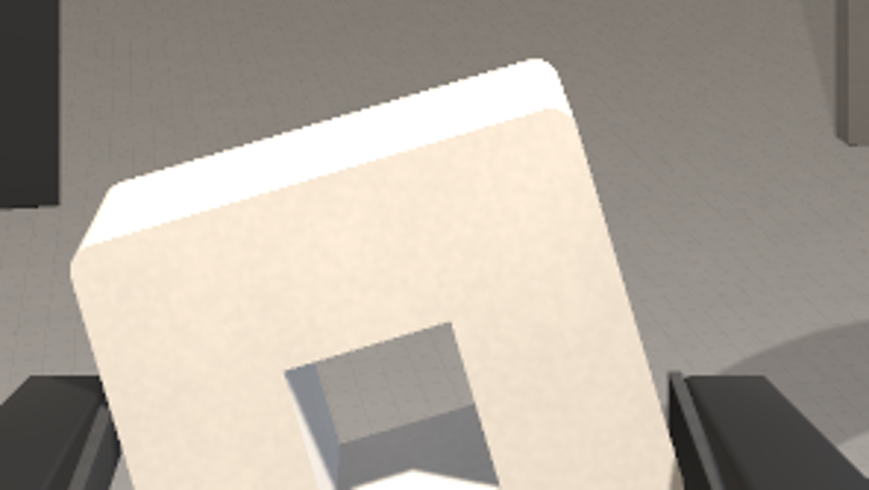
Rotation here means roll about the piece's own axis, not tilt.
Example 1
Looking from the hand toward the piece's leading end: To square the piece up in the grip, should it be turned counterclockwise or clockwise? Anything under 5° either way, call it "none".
Clockwise
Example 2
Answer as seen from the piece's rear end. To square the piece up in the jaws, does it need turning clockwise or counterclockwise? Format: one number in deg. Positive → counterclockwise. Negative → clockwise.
-17
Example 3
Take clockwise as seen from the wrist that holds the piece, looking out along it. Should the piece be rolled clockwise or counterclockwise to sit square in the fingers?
Clockwise
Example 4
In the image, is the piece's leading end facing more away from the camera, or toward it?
Away
